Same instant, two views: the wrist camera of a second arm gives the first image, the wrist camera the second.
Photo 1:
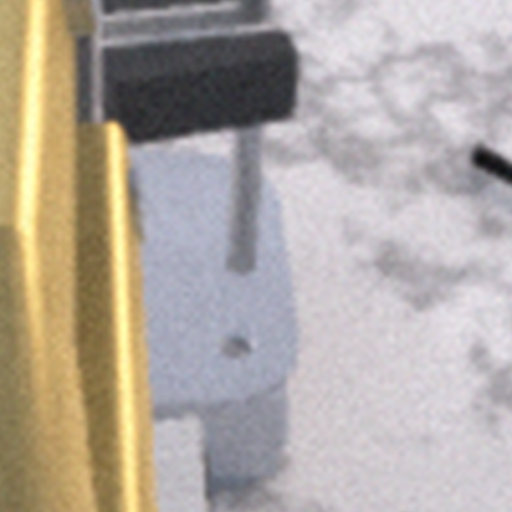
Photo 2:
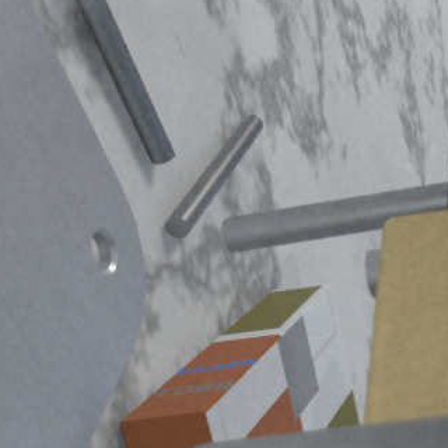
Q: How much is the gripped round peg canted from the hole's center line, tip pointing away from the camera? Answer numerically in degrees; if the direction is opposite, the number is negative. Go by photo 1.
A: -2
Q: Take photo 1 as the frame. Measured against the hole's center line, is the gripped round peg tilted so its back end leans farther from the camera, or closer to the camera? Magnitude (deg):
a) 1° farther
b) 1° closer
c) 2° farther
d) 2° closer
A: c
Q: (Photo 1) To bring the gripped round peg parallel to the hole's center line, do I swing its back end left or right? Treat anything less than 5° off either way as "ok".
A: ok
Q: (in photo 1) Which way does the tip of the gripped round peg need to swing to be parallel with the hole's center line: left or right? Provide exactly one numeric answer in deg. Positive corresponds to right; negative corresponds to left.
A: -1
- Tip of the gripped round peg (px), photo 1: (240, 265)
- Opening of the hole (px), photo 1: (235, 345)
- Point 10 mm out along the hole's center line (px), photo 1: (239, 300)
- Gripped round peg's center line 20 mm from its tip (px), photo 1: (246, 159)
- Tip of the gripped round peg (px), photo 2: (229, 235)
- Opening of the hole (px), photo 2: (104, 251)
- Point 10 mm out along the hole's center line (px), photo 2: (176, 241)
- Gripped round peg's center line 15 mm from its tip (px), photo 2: (338, 217)
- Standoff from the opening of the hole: 17 mm
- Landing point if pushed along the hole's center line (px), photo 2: (104, 251)
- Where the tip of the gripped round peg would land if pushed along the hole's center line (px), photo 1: (234, 345)
